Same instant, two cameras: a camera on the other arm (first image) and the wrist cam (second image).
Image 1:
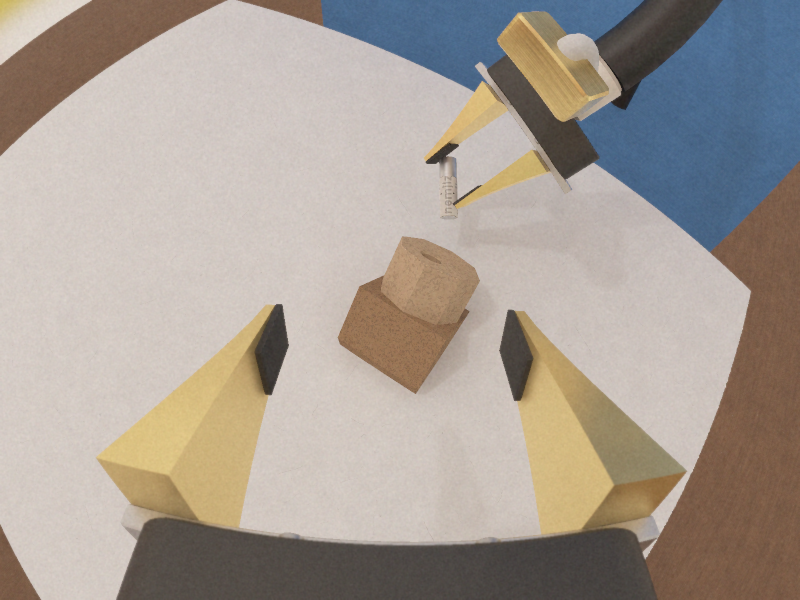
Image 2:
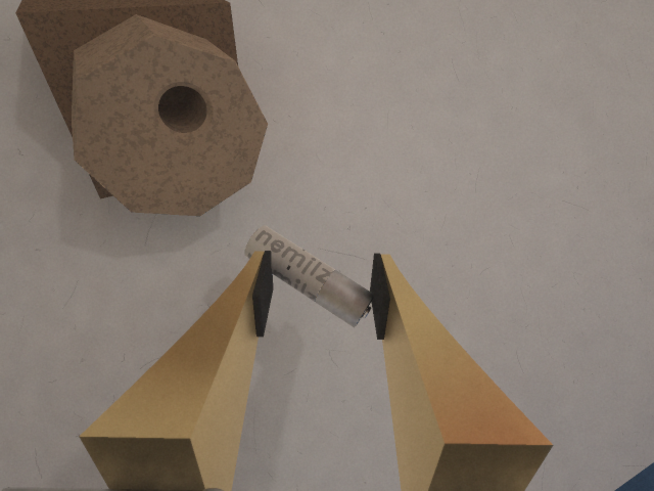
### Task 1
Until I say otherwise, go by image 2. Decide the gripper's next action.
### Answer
Swing the grasped battery's rear end 30° left and 16° up in the image, pivoting on its tip. Move the grasped battery 11 mm left and 45 mm up in the image. Then slide it straight in.
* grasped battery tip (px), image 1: (448, 217)
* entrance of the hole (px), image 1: (432, 257)
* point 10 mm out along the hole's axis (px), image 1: (438, 244)
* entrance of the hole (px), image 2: (184, 111)
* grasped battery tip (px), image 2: (255, 240)
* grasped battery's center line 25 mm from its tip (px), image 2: (308, 275)
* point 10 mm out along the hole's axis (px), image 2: (191, 122)
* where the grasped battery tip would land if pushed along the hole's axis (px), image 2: (237, 211)
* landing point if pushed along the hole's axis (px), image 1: (437, 241)
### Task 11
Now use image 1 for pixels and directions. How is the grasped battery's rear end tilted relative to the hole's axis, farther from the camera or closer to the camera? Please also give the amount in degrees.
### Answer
24° farther
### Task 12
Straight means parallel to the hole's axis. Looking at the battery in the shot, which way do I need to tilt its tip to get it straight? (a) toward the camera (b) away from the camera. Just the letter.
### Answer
b
